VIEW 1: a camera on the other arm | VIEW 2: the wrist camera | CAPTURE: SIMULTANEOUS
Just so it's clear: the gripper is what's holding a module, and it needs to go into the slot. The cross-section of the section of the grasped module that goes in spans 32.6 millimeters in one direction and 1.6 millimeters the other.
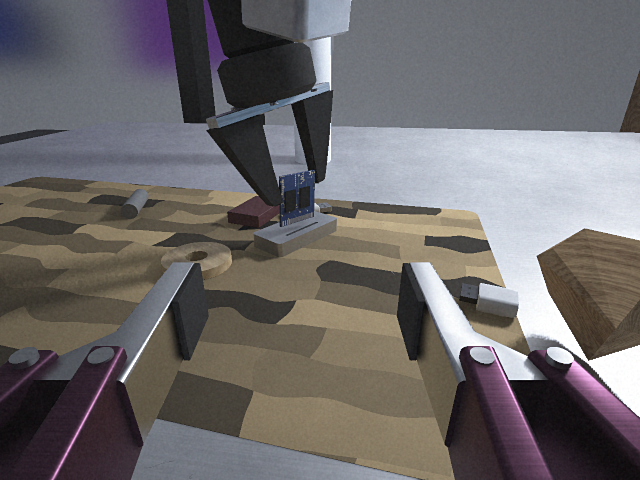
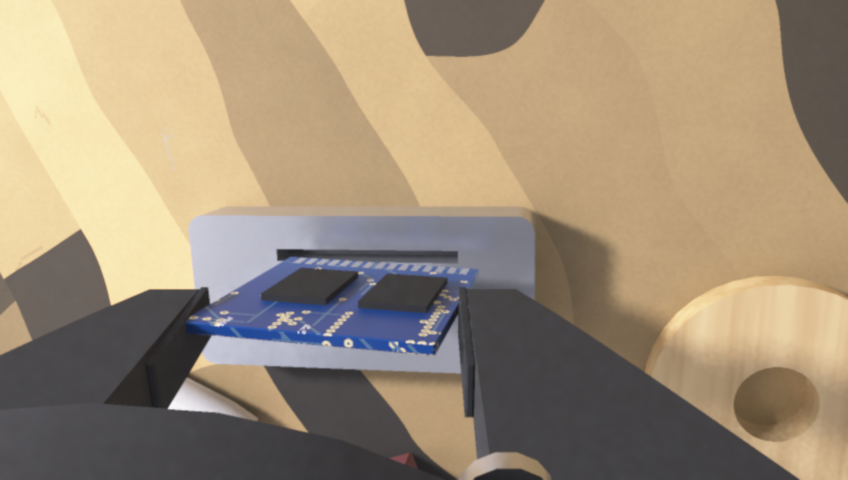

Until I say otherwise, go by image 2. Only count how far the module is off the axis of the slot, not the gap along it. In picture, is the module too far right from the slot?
Yes
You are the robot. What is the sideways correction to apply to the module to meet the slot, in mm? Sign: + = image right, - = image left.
-4.7 mm
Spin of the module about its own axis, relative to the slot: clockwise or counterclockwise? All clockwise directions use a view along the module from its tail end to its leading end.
clockwise
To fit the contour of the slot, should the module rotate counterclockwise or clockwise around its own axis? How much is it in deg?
2° counterclockwise
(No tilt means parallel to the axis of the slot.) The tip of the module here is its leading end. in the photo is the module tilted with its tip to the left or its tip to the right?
right
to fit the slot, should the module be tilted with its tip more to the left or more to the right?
left
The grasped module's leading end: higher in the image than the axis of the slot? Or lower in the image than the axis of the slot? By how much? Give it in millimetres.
0.1 mm lower
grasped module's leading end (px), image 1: (297, 221)
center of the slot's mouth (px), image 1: (302, 228)
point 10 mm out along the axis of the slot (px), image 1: (302, 215)
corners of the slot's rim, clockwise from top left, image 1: (285, 235), (316, 221), (318, 222), (287, 236)
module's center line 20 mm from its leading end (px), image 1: (297, 194)
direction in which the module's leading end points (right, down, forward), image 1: [-0.03, 0.92, 0.39]
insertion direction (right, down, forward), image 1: [0.00, 0.91, 0.42]
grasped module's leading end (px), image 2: (382, 267)
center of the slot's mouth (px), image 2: (365, 256)
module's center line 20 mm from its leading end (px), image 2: (343, 301)
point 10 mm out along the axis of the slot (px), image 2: (350, 270)
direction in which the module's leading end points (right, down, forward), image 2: [0.21, -0.22, 0.95]
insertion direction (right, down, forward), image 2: [0.17, -0.22, 0.96]
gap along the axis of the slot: 6.9 mm
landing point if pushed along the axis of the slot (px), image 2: (391, 257)
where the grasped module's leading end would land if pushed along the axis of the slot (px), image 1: (297, 230)
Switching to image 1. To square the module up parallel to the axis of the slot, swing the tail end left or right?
left
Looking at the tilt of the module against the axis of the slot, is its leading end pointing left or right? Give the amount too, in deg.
2° left
